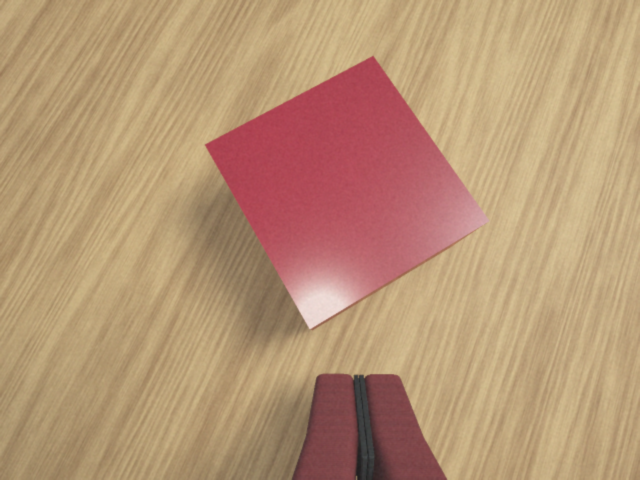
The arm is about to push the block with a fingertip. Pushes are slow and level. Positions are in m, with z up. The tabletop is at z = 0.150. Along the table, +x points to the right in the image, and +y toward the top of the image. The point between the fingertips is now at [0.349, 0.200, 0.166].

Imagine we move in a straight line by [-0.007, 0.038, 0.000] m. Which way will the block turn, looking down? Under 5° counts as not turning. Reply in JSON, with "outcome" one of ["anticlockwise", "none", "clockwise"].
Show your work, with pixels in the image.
The push goes from [357, 396] to [328, 254].
In the image, it goes mostly up.
The center of mass is at [340, 202].
The push's line passes left of the center of mass.
Pushing up, left of the center of mass, turns it clockwise.
Answer: {"outcome": "clockwise"}

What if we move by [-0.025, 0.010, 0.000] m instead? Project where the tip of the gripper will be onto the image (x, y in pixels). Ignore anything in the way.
[263, 355]

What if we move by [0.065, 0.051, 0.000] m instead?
[576, 211]

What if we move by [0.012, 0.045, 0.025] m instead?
[415, 201]
